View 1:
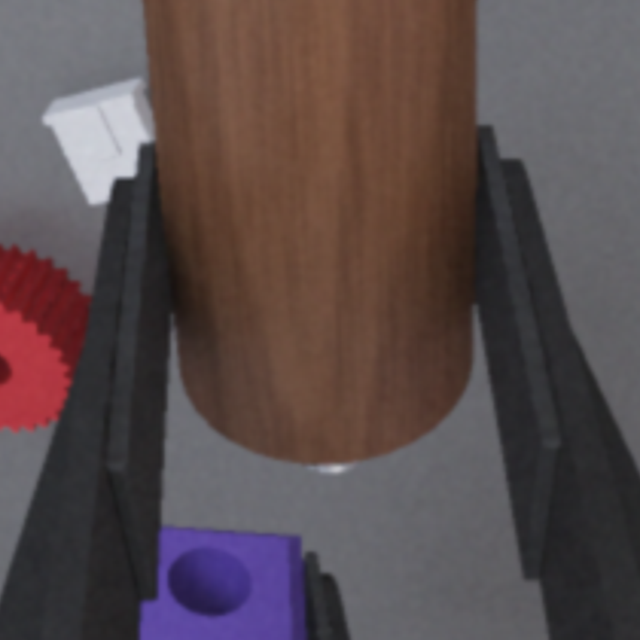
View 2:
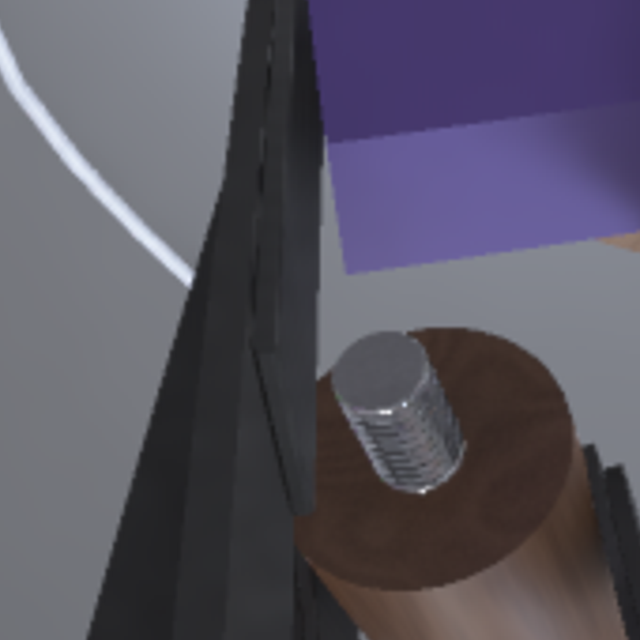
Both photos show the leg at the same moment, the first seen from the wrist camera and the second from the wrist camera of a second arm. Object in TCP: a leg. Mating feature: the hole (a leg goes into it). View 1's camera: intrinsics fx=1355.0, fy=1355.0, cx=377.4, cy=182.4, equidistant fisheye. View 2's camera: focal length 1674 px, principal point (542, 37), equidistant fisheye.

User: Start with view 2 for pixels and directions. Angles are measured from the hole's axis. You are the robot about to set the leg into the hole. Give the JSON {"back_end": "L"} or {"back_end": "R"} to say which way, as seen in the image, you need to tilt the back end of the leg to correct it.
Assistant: {"back_end": "L"}
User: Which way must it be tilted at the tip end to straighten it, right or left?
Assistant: right
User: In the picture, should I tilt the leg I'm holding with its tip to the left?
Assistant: No
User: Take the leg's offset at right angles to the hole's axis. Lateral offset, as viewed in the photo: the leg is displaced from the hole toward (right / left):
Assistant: Left
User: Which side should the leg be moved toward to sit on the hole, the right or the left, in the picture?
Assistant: right
